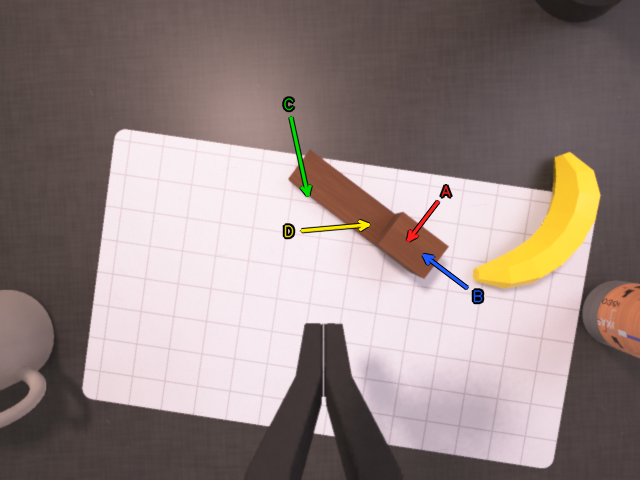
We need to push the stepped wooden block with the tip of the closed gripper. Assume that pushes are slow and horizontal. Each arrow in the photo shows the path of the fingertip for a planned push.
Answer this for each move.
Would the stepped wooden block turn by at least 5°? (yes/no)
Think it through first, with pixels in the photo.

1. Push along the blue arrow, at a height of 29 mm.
Center of mass: (380, 225)
Path: (466, 287) to (424, 255)
The line of the push goes through the center of mass.
That leaves almost no lever to turn it.
Answer: no
